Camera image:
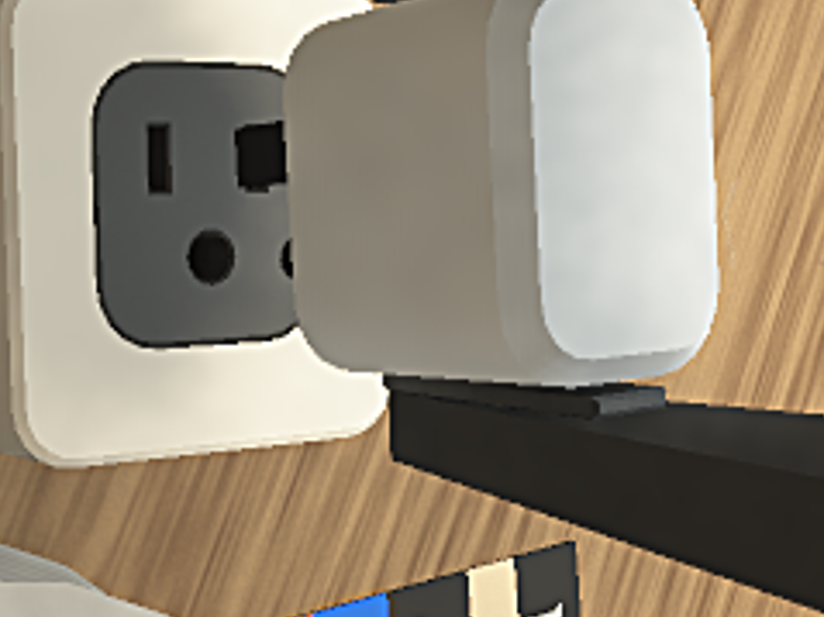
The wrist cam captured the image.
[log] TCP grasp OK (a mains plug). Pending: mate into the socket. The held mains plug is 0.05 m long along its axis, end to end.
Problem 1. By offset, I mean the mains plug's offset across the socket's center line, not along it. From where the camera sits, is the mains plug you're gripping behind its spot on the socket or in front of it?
Behind
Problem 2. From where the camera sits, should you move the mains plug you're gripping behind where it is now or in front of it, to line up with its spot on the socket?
In front
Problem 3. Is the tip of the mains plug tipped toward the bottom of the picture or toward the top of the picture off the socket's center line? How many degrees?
1° down
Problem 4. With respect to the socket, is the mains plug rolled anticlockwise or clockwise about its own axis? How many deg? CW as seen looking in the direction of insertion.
1° anticlockwise
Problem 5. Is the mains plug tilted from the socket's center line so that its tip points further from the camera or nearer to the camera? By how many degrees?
1° further
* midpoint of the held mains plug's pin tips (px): [293, 204]
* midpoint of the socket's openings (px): [209, 204]
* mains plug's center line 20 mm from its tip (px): [404, 193]
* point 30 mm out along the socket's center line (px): [373, 195]
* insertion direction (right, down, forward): [-0.50, -0.05, 0.86]
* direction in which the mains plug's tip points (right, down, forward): [-0.48, -0.02, 0.88]
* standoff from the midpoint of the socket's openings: 0.9 cm
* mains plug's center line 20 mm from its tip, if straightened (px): [408, 198]
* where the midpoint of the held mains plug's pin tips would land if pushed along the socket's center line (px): [249, 207]
